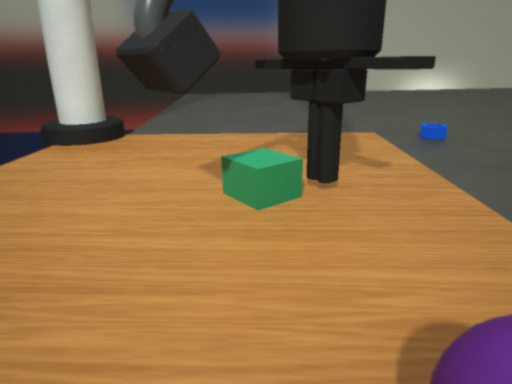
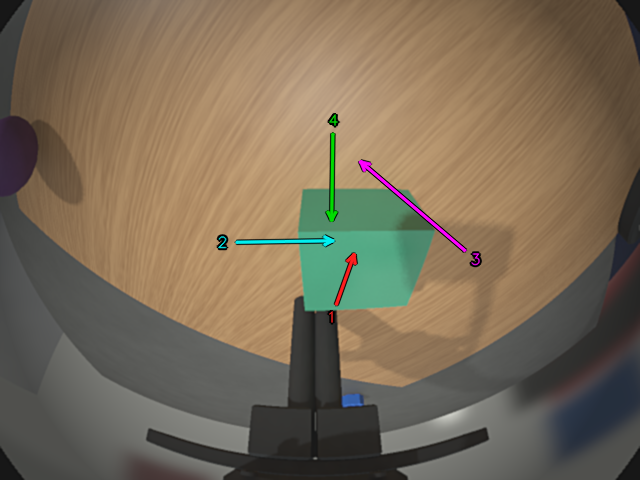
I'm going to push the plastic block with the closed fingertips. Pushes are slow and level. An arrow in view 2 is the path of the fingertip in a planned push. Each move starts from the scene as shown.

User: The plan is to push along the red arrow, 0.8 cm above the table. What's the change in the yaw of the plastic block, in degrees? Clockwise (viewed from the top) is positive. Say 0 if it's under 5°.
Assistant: 0

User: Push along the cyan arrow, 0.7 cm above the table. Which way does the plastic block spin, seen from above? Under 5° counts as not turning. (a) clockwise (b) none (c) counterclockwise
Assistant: b
